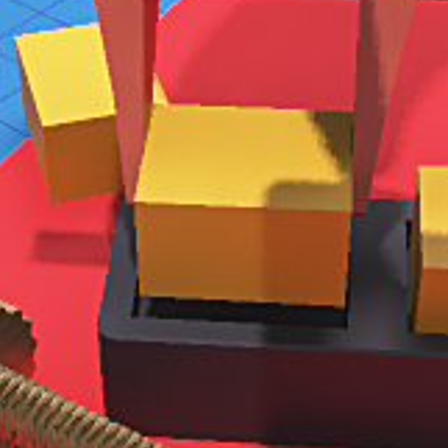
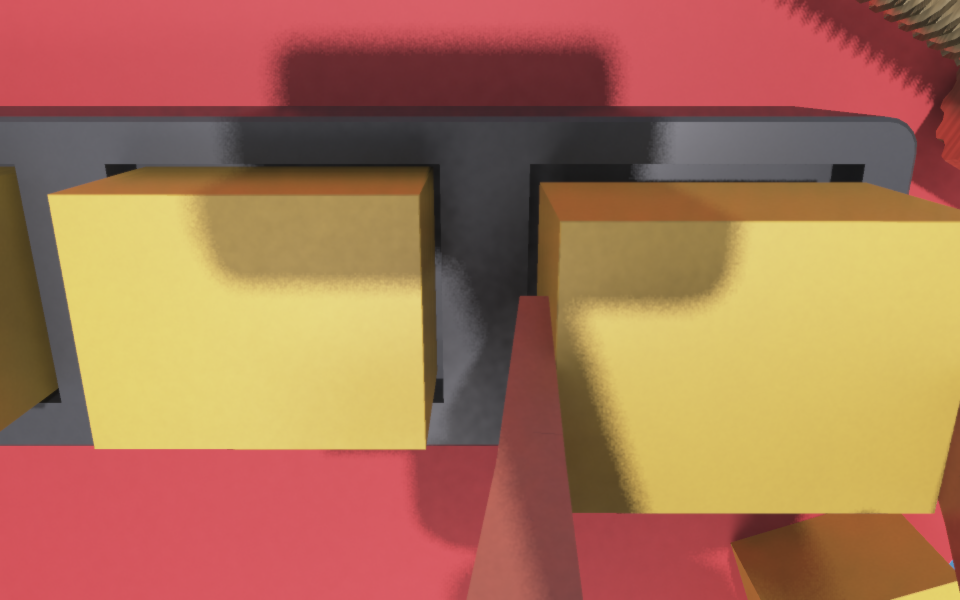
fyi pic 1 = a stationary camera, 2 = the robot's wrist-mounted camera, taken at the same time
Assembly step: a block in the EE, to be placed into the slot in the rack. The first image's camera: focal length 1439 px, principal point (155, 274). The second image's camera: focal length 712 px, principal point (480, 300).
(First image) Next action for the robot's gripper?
It's lined up and straight, so push it straight in.
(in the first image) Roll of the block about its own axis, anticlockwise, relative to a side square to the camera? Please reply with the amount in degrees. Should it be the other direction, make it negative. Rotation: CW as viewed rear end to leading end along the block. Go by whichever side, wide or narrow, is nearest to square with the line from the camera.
-3
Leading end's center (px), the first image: (246, 249)
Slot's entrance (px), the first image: (244, 265)
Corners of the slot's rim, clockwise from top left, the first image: (150, 208), (350, 217), (348, 328), (130, 317)
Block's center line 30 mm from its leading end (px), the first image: (247, 157)
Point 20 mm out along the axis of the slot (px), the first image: (244, 206)
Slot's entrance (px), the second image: (685, 289)
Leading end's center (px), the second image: (691, 302)
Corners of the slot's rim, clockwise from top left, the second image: (529, 163), (865, 163), (826, 403), (524, 403)
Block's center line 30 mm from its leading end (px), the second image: (758, 375)
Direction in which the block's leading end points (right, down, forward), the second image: [0.00, -0.31, 0.95]
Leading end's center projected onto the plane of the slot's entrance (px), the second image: (682, 292)
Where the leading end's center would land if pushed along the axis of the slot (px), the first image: (246, 264)
